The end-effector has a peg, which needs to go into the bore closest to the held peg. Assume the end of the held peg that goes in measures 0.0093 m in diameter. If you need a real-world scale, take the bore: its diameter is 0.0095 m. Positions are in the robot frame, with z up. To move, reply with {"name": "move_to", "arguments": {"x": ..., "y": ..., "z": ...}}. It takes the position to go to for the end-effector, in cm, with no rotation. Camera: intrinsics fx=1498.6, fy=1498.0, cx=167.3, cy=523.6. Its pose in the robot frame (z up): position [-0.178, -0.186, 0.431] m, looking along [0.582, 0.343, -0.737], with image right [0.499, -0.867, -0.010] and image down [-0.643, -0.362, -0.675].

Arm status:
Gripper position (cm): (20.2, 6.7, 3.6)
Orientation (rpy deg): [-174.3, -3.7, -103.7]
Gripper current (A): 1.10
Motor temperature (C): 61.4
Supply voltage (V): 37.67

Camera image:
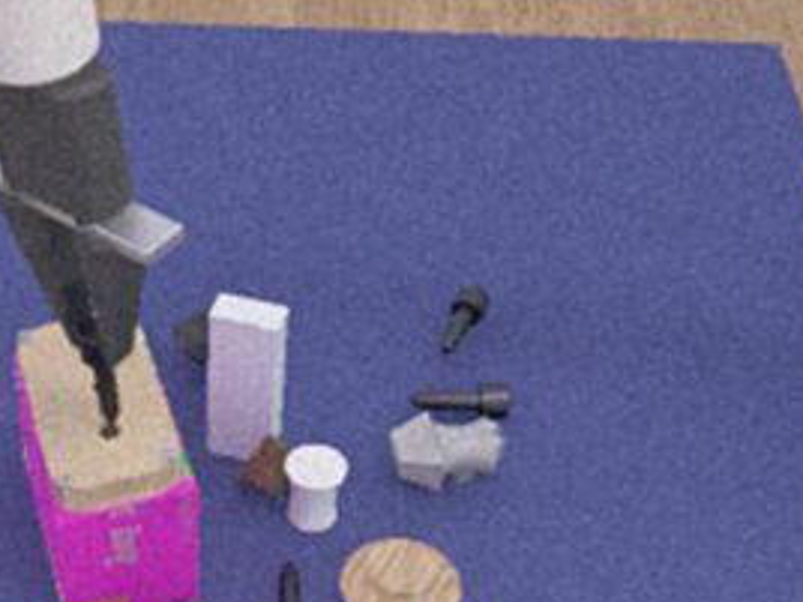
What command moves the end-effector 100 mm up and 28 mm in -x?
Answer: {"name": "move_to", "arguments": {"x": 17.4, "y": 6.7, "z": 13.6}}
